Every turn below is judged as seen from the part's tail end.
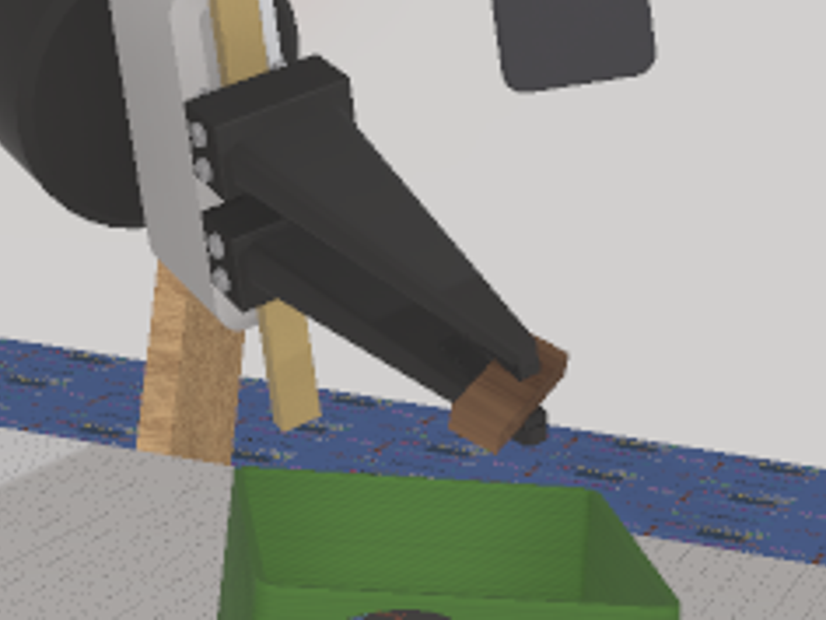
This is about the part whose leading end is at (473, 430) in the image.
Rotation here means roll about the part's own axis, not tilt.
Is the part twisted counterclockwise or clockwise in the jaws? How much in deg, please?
19.0° counterclockwise
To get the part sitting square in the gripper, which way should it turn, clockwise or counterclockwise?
clockwise
